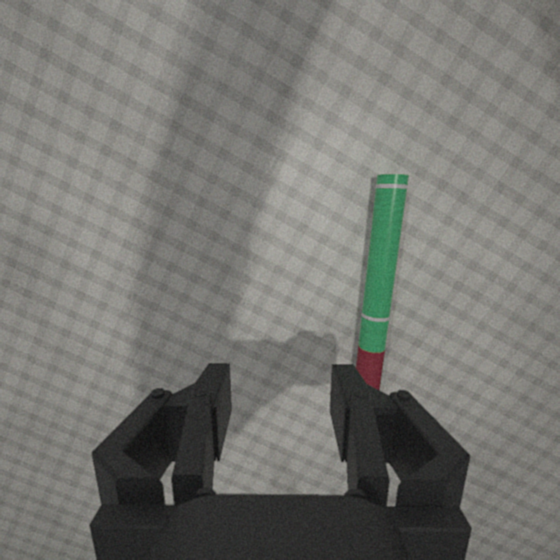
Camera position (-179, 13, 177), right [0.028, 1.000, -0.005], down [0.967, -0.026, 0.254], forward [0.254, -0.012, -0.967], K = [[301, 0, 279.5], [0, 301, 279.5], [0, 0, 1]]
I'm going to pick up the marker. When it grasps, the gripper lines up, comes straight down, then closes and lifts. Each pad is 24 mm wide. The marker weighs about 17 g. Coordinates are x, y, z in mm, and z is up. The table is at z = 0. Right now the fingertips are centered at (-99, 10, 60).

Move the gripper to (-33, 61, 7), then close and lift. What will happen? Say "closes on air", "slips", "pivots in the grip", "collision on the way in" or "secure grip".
closes on air

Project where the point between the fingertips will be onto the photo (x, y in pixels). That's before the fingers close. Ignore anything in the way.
(359, 424)

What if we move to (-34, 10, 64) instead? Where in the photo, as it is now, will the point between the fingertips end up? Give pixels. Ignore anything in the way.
(284, 508)

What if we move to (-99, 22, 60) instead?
(306, 386)
